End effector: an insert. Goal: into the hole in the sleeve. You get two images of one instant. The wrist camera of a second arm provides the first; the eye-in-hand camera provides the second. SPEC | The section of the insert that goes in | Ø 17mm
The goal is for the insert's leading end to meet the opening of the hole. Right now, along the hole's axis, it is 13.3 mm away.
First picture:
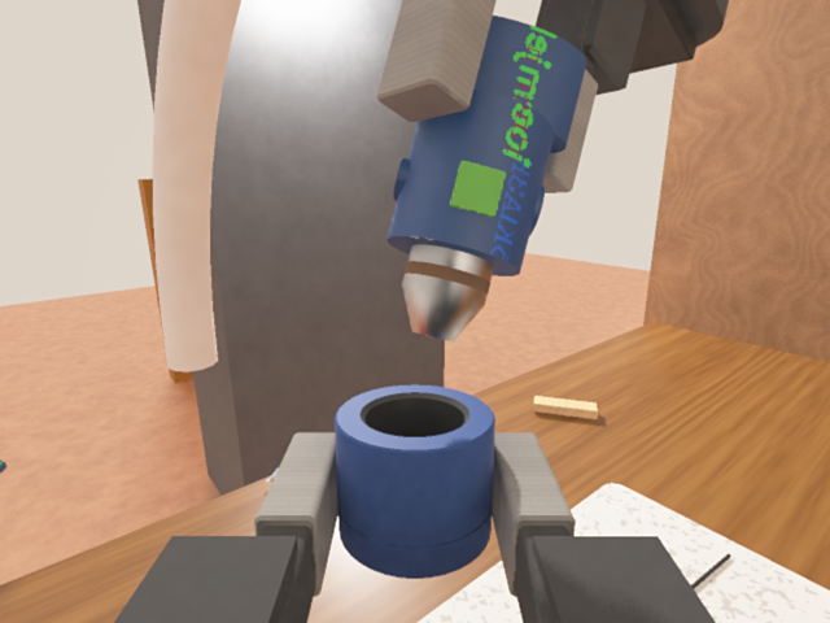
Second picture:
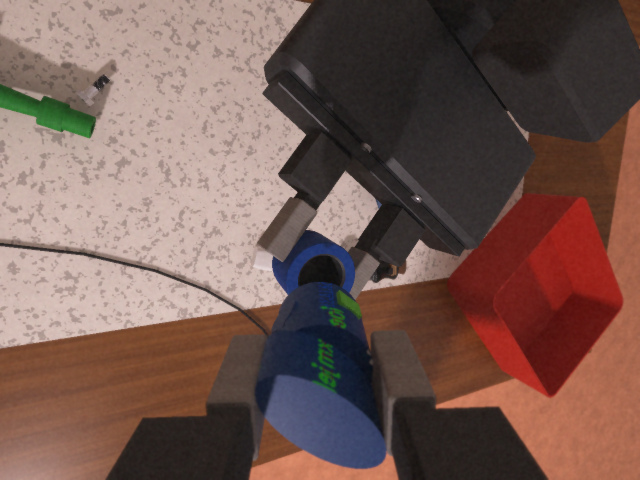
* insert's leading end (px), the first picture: [432, 336]
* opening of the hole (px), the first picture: [414, 412]
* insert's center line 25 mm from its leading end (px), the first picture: [463, 216]
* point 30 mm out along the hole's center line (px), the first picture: [414, 254]
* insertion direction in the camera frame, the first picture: [0.00, 0.98, 0.20]
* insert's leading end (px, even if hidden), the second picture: [318, 298]
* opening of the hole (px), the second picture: [322, 278]
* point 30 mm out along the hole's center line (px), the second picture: [355, 308]
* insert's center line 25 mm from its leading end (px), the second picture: [319, 334]
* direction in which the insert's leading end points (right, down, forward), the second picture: [-0.02, -0.28, 0.96]
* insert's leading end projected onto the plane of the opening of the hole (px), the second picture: [307, 286]
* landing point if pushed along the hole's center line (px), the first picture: [431, 399]
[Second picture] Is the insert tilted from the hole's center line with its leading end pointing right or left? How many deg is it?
20.2° right
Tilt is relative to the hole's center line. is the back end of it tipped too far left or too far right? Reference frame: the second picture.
left
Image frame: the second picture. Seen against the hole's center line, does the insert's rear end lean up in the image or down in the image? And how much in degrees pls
1.3° down
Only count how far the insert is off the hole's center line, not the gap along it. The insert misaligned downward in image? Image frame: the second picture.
Yes
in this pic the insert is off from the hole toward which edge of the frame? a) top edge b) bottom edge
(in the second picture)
b
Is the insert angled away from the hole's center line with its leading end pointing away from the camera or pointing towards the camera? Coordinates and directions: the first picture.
towards
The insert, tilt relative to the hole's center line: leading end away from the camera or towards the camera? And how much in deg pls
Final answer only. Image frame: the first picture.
14.6° towards
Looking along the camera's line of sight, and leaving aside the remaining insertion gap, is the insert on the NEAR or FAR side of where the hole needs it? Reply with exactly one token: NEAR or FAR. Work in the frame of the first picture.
FAR
